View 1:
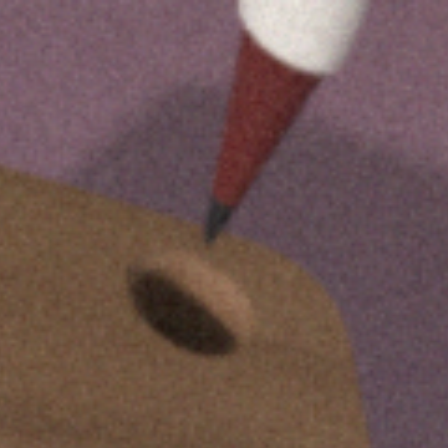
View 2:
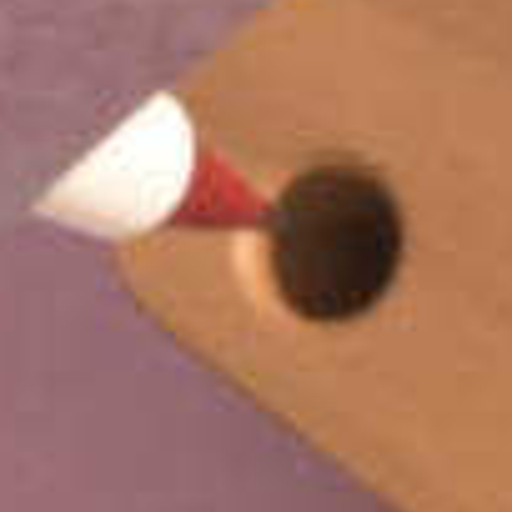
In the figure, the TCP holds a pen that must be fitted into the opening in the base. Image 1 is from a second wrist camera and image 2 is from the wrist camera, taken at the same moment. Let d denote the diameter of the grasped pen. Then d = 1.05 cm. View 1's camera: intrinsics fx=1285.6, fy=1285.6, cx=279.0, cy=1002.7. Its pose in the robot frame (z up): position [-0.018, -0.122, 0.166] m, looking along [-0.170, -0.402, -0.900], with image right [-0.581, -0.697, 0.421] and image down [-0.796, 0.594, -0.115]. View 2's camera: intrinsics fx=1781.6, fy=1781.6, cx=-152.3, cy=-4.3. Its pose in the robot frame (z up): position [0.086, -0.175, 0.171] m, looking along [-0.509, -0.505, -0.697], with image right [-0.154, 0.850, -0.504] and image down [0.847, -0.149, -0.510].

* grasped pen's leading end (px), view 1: (207, 242)
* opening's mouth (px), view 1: (191, 302)
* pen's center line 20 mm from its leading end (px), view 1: (283, 52)
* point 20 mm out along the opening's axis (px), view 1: (262, 132)
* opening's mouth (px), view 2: (318, 240)
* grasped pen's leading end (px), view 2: (282, 225)
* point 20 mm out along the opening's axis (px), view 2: (185, 185)
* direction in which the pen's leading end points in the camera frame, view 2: [0.66, 0.29, 0.70]
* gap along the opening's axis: 8 mm
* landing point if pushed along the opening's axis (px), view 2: (329, 244)
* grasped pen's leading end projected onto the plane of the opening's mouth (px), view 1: (183, 301)
